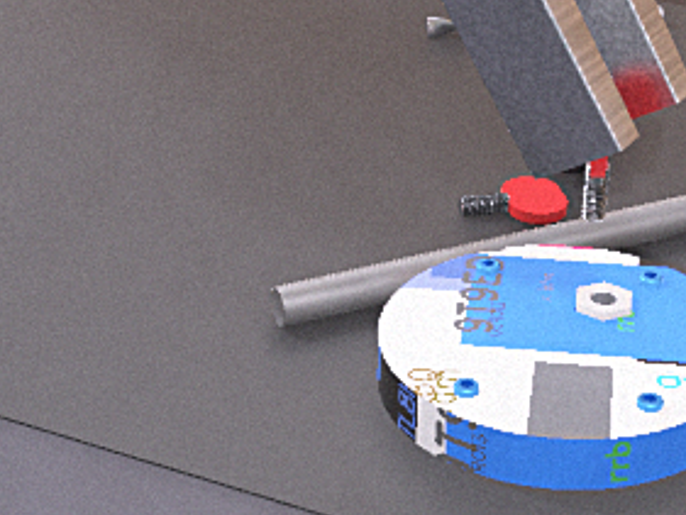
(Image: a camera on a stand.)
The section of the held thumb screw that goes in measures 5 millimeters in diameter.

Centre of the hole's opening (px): [604, 297]
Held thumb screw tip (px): [594, 216]
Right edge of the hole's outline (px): [617, 298]
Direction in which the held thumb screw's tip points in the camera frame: [-0.04, 0.89, 0.45]
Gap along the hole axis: 19 mm
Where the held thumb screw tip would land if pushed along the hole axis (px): [588, 298]
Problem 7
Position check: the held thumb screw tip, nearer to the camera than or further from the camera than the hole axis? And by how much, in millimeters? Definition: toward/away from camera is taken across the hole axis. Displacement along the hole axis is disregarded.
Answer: Nearer, 1 mm
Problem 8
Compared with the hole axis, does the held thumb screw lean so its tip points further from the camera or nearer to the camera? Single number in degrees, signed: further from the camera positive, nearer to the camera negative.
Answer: 1.9
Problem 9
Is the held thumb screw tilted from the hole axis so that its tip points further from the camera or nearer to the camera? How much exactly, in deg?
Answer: Further, 1.9°
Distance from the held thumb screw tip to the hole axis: 3 mm
